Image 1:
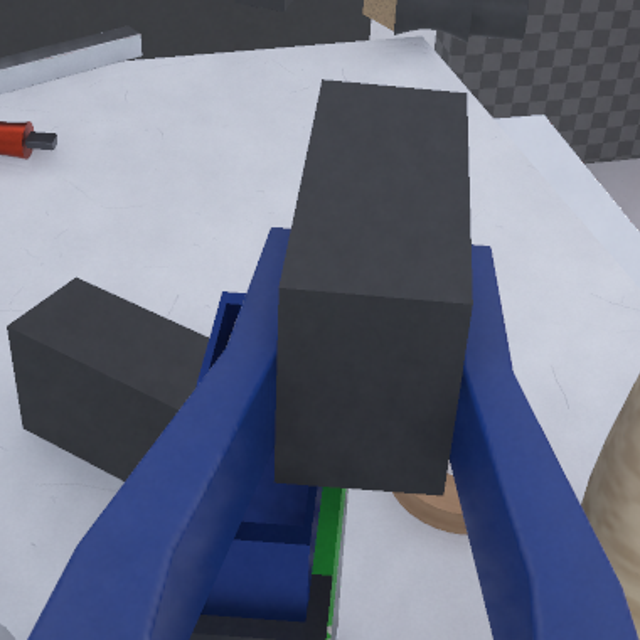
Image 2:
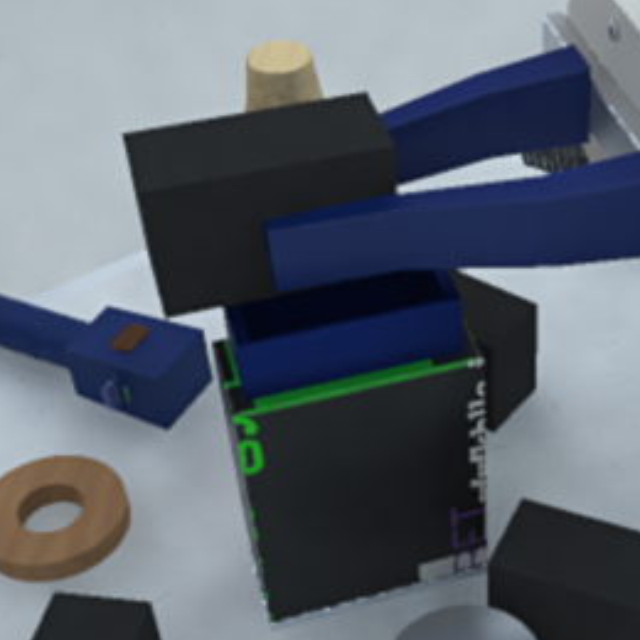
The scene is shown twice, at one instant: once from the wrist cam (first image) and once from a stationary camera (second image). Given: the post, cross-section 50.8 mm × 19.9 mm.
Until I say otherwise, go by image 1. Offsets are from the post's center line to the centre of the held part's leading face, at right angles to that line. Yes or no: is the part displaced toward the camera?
No
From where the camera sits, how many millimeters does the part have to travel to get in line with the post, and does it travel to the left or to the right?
16.3 mm, to the left
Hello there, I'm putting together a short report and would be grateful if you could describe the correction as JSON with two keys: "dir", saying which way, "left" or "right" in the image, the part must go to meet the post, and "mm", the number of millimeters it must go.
{"dir": "left", "mm": 16.3}
